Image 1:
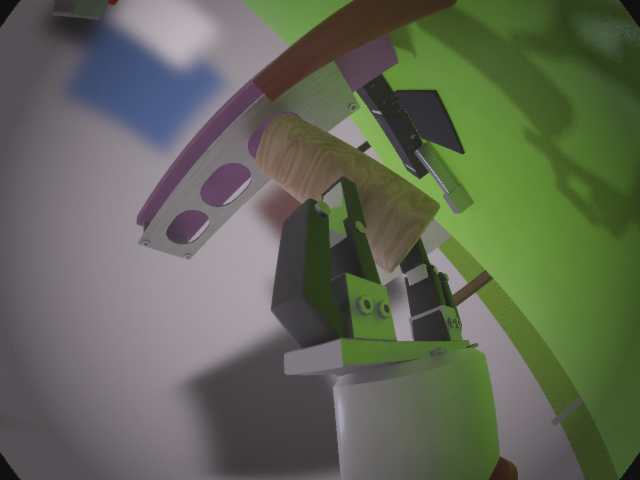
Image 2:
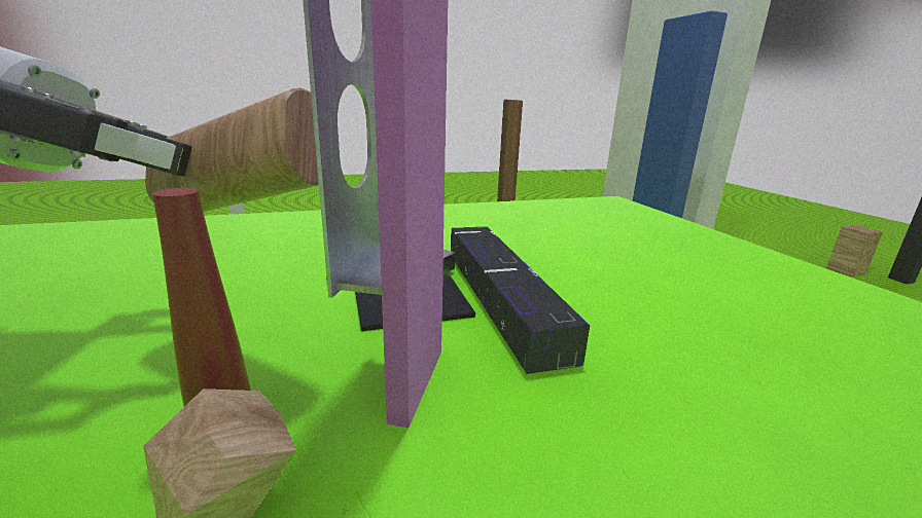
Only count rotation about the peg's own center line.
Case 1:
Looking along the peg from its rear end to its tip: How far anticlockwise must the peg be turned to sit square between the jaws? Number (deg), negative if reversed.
-16
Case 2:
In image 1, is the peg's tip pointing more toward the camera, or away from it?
away
